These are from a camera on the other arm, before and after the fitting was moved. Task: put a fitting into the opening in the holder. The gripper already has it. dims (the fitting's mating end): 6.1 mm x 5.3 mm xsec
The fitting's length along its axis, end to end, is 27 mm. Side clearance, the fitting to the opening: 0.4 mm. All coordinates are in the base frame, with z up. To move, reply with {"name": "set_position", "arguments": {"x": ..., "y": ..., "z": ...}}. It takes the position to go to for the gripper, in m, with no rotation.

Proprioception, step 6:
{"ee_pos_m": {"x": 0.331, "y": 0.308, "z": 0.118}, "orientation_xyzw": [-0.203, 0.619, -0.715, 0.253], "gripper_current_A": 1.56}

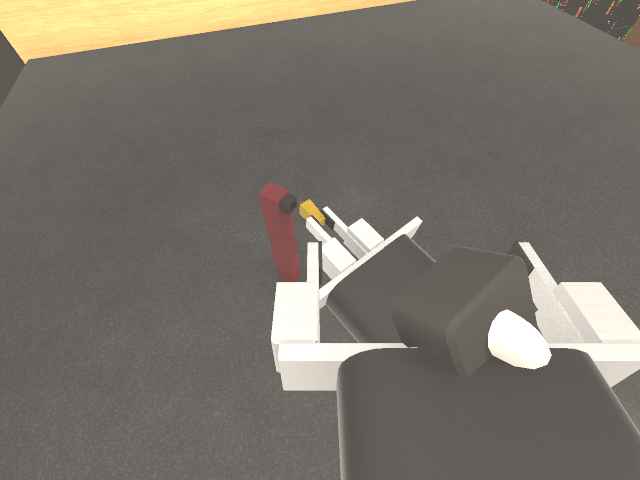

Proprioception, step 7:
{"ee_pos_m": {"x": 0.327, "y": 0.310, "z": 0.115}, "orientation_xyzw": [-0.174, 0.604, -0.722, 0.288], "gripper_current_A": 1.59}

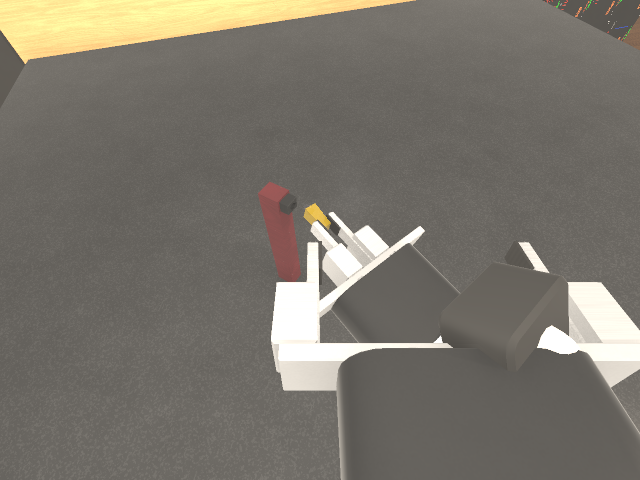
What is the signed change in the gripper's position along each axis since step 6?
{"x": -0.004, "y": 0.002, "z": -0.003}
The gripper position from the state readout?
{"x": 0.327, "y": 0.310, "z": 0.115}
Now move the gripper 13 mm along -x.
{"name": "set_position", "arguments": {"x": 0.314, "y": 0.310, "z": 0.115}}
